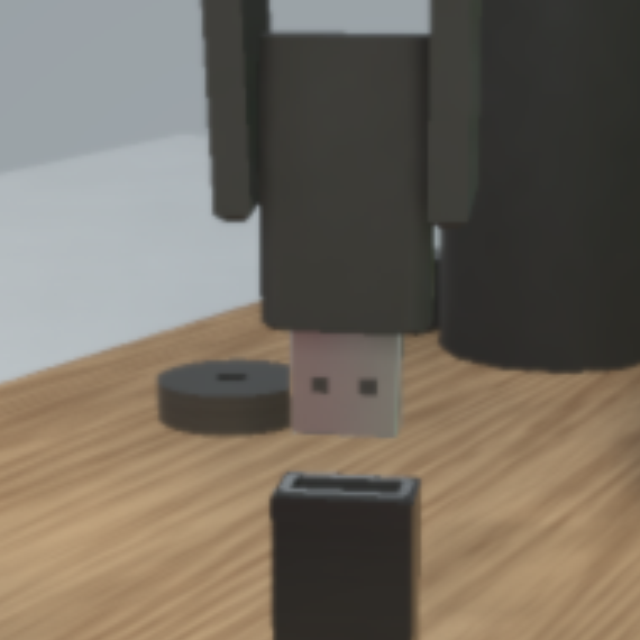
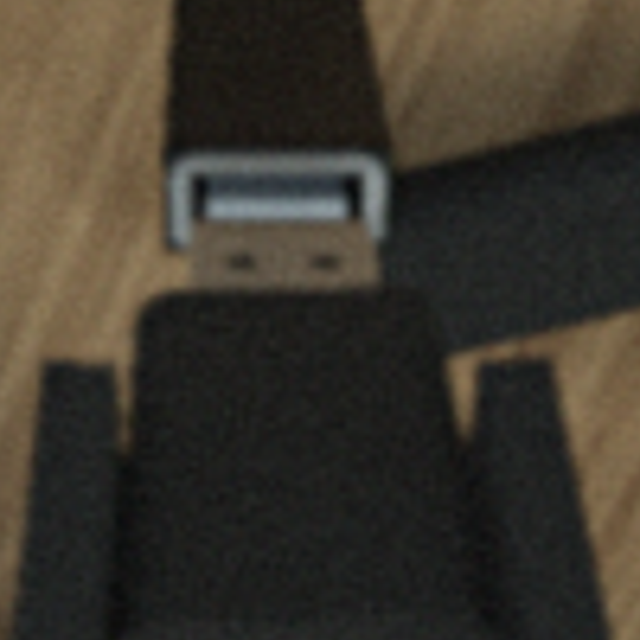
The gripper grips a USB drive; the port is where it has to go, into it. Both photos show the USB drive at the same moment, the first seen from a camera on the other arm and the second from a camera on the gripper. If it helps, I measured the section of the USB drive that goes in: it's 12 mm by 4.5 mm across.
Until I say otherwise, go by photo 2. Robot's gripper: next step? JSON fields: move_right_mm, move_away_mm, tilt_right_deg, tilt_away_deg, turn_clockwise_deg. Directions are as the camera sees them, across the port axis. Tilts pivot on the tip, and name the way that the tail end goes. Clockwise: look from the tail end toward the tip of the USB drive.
{"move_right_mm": 0.0, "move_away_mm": -0.1, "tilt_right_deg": 0, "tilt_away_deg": 0, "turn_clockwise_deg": 0}
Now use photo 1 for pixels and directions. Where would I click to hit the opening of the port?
(347, 484)
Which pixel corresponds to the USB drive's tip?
(346, 430)
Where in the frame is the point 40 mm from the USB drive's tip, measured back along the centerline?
(348, 61)
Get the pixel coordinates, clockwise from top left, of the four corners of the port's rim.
(297, 475), (403, 480), (398, 493), (289, 488)
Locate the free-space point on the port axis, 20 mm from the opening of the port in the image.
(346, 310)
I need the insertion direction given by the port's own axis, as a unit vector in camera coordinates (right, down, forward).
[-0.01, 0.95, 0.30]
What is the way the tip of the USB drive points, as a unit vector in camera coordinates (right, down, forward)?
[-0.01, 0.95, 0.30]
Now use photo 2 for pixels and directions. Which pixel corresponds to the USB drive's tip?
(279, 249)
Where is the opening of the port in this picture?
(277, 204)
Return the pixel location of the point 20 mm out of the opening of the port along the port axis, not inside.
(286, 358)
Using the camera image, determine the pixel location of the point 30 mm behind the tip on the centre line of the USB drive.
(297, 526)
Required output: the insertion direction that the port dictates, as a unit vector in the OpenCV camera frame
[0.00, -0.31, 0.95]
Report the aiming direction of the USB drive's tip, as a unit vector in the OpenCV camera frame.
[0.00, -0.31, 0.95]
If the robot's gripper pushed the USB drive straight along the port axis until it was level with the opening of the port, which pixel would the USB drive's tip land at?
(277, 205)
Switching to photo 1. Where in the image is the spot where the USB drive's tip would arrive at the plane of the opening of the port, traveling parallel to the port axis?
(346, 485)
